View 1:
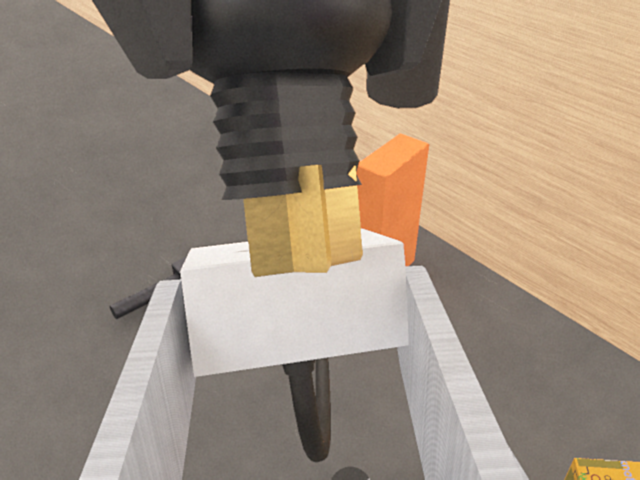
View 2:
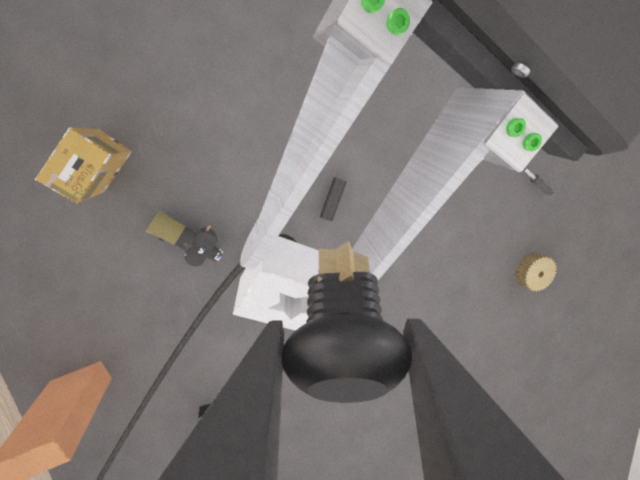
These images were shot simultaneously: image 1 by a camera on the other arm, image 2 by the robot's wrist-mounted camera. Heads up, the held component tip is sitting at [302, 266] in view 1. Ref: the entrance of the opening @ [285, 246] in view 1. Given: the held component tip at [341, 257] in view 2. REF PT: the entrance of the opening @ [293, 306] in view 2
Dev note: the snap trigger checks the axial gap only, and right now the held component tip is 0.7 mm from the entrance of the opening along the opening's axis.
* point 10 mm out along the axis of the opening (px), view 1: [279, 189]
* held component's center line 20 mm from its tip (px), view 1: [286, 107]
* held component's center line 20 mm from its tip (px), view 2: [344, 316]
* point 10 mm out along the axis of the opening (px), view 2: [291, 331]
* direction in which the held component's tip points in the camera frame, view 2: [0.01, -0.72, 0.69]
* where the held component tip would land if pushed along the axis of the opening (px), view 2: [341, 255]
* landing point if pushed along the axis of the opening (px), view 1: [303, 272]

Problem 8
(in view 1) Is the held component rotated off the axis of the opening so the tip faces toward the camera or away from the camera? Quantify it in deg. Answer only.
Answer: 0 degrees

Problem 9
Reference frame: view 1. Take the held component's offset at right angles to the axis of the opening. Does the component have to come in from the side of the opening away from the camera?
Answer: No

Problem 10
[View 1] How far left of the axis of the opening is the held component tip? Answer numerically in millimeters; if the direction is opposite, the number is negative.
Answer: -2.2

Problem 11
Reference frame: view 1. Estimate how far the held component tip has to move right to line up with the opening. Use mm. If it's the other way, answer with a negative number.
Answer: -2.2

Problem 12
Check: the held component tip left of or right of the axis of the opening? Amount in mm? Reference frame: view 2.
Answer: 15.3 mm right
